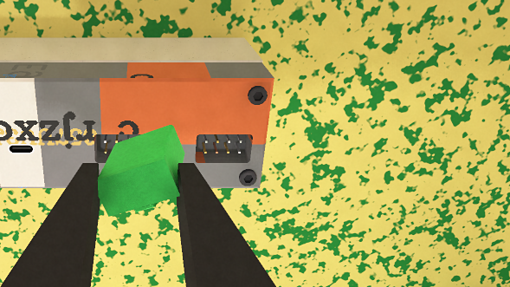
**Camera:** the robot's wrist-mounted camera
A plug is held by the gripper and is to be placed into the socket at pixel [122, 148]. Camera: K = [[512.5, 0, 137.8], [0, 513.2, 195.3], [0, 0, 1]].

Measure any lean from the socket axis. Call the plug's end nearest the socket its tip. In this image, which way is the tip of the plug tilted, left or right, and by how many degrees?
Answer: Right, 10 degrees
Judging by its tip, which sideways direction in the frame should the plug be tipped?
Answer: Left
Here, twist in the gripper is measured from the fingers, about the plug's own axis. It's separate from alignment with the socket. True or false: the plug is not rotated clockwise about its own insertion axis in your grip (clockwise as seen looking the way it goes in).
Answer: True
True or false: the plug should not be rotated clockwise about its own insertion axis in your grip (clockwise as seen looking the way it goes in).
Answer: False
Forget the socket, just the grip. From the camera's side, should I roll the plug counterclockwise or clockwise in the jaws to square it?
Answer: clockwise
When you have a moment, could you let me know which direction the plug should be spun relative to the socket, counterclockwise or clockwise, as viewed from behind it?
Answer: Clockwise
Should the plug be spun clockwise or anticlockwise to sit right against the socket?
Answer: clockwise
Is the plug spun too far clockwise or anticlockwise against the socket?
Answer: anticlockwise
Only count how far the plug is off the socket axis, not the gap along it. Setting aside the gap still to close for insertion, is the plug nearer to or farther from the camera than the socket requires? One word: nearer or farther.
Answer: nearer
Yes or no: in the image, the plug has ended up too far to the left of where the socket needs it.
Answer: No
